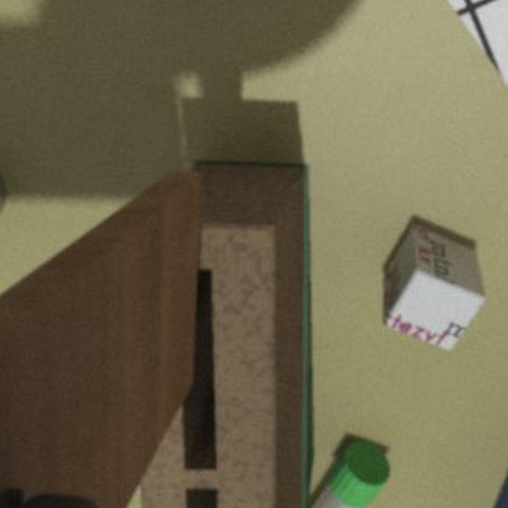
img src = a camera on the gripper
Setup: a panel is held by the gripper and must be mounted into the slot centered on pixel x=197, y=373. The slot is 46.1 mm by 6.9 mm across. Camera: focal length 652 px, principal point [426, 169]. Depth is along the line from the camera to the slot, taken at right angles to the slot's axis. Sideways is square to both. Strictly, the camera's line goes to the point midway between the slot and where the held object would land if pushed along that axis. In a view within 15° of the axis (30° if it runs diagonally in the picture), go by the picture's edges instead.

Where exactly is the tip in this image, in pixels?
[183, 280]

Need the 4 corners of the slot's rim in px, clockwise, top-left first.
[176, 268], [211, 268], [217, 469], [184, 469]

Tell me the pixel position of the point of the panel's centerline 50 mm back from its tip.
[61, 440]

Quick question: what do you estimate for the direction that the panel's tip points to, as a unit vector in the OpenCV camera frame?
[-0.06, -0.23, 0.97]

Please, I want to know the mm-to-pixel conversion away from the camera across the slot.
4.4

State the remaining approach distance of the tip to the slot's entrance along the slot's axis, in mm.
3 mm

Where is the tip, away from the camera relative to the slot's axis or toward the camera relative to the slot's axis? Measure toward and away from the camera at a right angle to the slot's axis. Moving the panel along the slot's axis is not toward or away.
Toward

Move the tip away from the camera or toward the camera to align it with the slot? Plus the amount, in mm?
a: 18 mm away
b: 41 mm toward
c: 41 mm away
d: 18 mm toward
a

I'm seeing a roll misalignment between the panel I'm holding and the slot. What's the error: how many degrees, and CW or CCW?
3.7° CW

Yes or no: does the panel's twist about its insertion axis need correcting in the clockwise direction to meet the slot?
No
